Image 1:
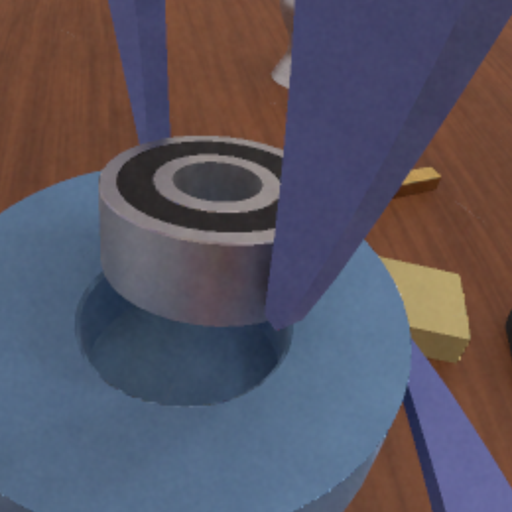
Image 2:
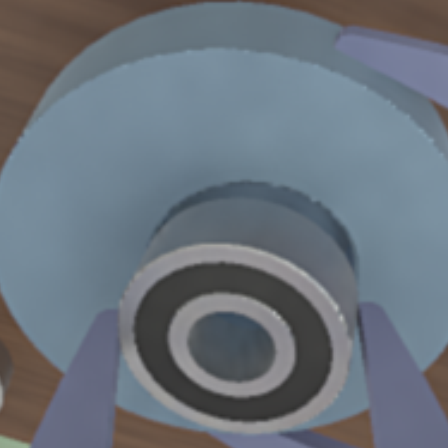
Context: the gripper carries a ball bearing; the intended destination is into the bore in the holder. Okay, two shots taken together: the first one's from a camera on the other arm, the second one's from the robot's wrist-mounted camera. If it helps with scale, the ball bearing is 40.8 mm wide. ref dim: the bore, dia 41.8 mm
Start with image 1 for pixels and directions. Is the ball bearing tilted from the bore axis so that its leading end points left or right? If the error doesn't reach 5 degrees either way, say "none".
none
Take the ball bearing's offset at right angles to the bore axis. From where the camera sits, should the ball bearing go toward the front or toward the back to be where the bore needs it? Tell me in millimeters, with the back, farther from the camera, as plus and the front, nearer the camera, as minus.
-2.7 mm
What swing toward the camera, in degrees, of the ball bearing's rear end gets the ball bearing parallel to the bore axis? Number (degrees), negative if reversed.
9
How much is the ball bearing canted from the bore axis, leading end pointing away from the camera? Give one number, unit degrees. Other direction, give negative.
-9
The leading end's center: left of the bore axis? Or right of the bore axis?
Right
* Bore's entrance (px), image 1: (183, 316)
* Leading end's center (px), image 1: (211, 256)
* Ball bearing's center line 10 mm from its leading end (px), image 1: (215, 209)
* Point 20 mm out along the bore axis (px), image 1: (184, 240)
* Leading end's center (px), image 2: (248, 295)
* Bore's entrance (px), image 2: (252, 271)
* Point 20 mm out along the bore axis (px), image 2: (245, 340)
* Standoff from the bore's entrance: 13.9 mm
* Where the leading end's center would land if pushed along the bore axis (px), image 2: (252, 249)
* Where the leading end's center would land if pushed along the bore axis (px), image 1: (208, 307)
